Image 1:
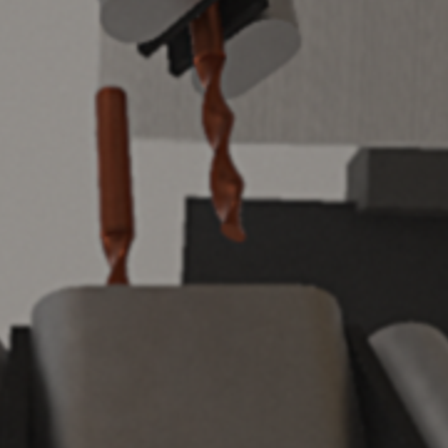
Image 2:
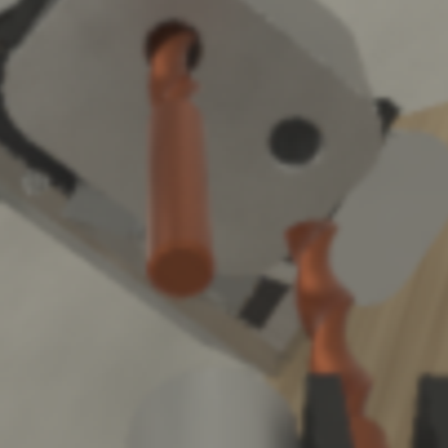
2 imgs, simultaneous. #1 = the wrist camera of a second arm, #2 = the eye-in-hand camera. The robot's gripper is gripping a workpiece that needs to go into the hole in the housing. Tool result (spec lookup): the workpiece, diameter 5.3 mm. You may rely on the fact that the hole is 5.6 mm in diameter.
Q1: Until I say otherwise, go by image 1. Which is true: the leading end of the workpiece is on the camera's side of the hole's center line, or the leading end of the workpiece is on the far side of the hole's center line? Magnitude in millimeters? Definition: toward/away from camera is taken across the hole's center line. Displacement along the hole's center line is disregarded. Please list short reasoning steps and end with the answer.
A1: Image 1: leading end at (233, 232), hole at (250, 355)
Image 2: leading end at (311, 230), hole at (295, 144)
Let g be the gap along the axis, d the offset away from image 1's camera, and s the offset to the right in image 1
s ≈ -0.1 mm
In image 1 it looks 17.7 mm out along the axis: 0.89 g - 0.46 d = 17.7
In image 2 it looks 0.0 mm across the axis (right is positive): 0.91 d + 0.41 s = 0.0
Solving: g = 19.9 mm, d = 0.0 mm
Answer: 0.0 mm

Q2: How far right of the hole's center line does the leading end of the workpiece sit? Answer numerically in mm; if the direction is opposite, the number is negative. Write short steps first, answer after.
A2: Leading end at (233, 232), hole at (250, 355)
Gap along the axis ≈ 20.0 mm
Pushed straight in, it lands at (249, 355)
Its miss has a component of 0.5 px left
Scale that way ≈ 7.72 px/mm
Offset = 0.5 / 7.72 = 0.1 mm
Answer: -0.1
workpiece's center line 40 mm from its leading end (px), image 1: (207, 40)
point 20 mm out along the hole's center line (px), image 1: (233, 232)
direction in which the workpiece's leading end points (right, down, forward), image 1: [0.00, 0.84, -0.54]
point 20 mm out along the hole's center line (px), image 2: (311, 231)
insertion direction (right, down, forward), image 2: [-0.01, -0.50, 0.86]
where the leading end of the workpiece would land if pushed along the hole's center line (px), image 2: (295, 143)

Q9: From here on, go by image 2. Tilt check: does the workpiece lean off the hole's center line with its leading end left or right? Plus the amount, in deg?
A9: 0°

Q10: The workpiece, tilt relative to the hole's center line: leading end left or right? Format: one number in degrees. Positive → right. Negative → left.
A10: 0
